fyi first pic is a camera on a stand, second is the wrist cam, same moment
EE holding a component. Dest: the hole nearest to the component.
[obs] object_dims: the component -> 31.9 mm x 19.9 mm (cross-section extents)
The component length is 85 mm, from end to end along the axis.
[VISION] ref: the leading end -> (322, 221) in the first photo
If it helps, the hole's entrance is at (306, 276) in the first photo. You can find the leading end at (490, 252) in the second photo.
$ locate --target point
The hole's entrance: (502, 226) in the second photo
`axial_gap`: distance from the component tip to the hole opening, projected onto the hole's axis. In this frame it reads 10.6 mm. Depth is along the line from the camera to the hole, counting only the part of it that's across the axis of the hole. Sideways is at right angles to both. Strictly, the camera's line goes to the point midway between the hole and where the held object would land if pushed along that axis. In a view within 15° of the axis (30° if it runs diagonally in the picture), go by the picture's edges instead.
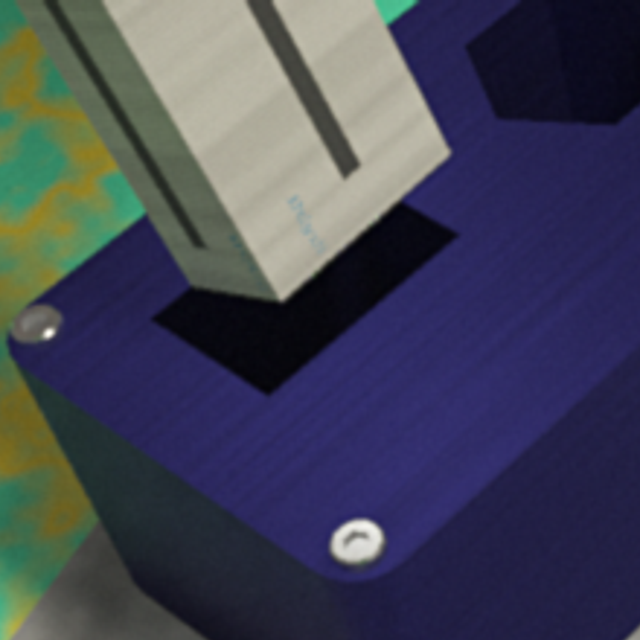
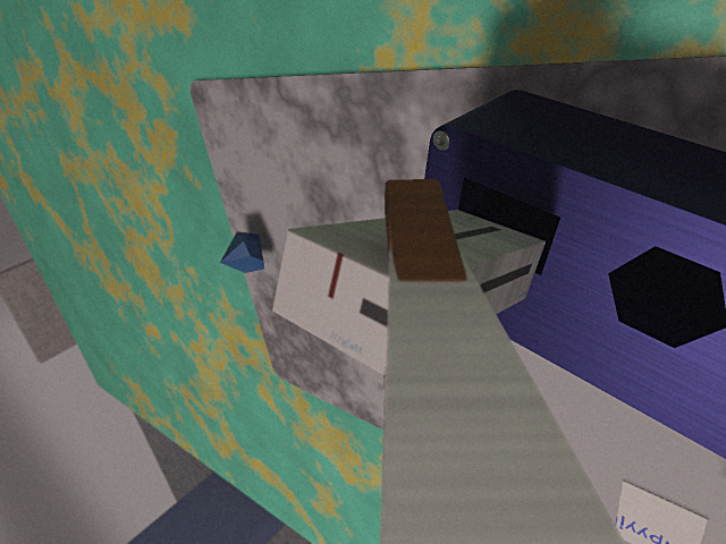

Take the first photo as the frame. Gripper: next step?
Tilt the component's back end 9.8° right and 18.6° closer to the camera, pivoting on its leading end. Twist it 4.0° clockwise, as seen from its back end. Shift the component 0.4 cm left and 0.3 cm farther from the camera. Then guide it straight in.
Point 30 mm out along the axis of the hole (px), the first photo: (242, 102)
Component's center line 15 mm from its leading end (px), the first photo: (265, 121)
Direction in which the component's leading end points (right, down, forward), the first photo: [0.35, 0.70, 0.62]
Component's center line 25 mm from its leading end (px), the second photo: (458, 262)
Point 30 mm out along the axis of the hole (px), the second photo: (455, 264)
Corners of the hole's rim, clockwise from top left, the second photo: (464, 177), (560, 217), (541, 275), (453, 233)
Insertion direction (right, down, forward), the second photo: [0.65, -0.45, 0.62]
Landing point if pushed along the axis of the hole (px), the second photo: (506, 239)
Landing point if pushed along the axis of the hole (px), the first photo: (342, 279)
